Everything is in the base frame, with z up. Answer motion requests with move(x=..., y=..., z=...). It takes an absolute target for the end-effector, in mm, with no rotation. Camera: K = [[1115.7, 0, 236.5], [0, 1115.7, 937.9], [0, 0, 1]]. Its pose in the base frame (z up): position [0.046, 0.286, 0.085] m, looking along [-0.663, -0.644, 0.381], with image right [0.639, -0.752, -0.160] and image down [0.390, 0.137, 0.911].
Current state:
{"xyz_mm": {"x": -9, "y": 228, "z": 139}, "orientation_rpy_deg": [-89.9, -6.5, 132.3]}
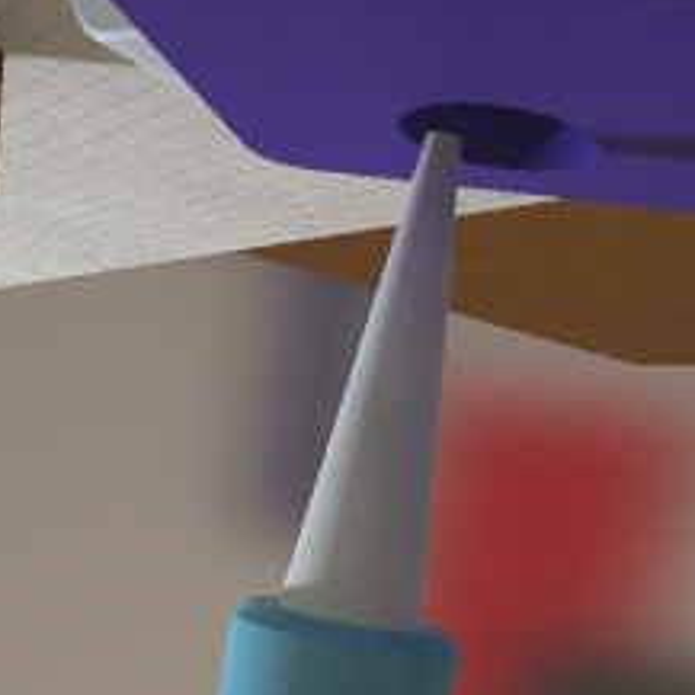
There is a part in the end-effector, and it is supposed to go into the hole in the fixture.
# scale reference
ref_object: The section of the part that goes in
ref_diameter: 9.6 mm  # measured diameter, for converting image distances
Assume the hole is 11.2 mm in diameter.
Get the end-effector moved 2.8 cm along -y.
move(x=-9, y=200, z=139)
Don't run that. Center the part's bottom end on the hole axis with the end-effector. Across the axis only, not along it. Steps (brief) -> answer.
Now at {"x": -9, "y": 228, "z": 139}
Move by {"x": 3, "y": -2, "z": 0}
x: -9 + 3 = -6
y: 228 - 2 = 226
z: 139 + 0 = 139
Answer: move(x=-6, y=226, z=139)
